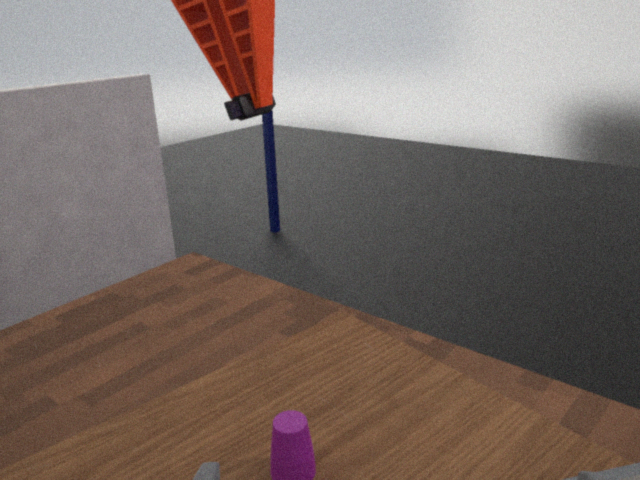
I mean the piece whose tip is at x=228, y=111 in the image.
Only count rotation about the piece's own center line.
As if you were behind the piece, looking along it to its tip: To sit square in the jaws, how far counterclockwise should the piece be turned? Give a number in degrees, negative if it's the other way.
6
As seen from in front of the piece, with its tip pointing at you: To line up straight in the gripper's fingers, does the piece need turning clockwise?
yes
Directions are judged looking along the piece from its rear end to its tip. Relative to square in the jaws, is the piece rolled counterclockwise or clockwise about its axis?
clockwise
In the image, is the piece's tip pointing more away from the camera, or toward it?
toward
